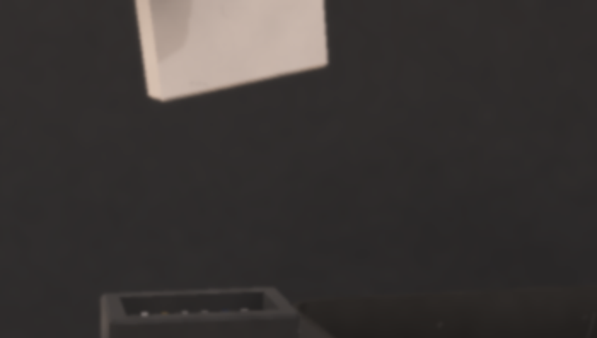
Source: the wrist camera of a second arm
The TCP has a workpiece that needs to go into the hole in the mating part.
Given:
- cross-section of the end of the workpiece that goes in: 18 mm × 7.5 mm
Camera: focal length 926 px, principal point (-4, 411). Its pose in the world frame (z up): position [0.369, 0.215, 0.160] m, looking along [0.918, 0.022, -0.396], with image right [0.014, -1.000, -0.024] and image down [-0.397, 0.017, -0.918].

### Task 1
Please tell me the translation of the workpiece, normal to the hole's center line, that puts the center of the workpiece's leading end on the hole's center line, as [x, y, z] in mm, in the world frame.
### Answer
[0.2, 3.1, -0.1]
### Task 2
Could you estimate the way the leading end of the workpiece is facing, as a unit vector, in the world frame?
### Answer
[-0.01, -0.18, -0.98]
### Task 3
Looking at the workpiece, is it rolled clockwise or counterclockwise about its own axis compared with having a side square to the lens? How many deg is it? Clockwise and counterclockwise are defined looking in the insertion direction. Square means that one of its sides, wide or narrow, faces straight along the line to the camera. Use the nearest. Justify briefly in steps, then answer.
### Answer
Across its leading end, its midline runs from (155, 99) to (314, 64)
Square to the camera, that would run from (154, 97) to (319, 65)
So it's rolled about 15° counterclockwise
Final answer: counterclockwise, 15 deg
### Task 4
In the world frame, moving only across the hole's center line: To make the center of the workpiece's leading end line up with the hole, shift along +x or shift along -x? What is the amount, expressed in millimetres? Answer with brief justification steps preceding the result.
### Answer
Move right ≈ -3.1 mm, along [-0.21, -0.98, 0.02]
Move farther from the camera ≈ -0.4 mm, along [0.98, -0.21, 0.01]
x: -3.1 × -0.21 + -0.4 × 0.98 = 0.3 mm
Final answer: +x, 0.3 mm
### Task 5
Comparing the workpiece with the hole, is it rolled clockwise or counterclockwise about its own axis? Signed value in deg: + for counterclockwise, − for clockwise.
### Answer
3
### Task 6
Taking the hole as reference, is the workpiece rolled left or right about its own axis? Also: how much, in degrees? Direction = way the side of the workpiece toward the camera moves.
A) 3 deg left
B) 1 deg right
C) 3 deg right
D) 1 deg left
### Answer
C
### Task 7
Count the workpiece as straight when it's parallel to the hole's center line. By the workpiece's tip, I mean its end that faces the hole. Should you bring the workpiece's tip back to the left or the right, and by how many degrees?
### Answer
The left, 9°
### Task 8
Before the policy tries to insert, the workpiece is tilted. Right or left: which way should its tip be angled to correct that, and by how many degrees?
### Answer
Left, 9 degrees
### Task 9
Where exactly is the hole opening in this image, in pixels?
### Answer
(197, 303)
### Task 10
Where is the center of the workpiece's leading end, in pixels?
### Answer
(234, 82)
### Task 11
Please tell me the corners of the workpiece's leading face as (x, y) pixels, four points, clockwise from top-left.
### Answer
(149, 97), (303, 63), (327, 65), (162, 101)
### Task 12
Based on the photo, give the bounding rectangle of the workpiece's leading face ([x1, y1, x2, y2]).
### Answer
[149, 63, 327, 101]
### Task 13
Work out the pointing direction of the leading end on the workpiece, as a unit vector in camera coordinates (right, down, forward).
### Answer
[0.20, 0.91, 0.37]
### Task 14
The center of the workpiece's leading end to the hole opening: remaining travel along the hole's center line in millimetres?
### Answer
25.5 mm
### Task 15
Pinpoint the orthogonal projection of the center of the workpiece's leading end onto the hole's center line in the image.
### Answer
(206, 83)
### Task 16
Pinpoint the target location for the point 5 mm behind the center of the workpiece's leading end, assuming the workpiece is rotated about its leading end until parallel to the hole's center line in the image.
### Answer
(237, 34)
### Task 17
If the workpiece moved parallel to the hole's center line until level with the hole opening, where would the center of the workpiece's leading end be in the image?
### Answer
(222, 302)
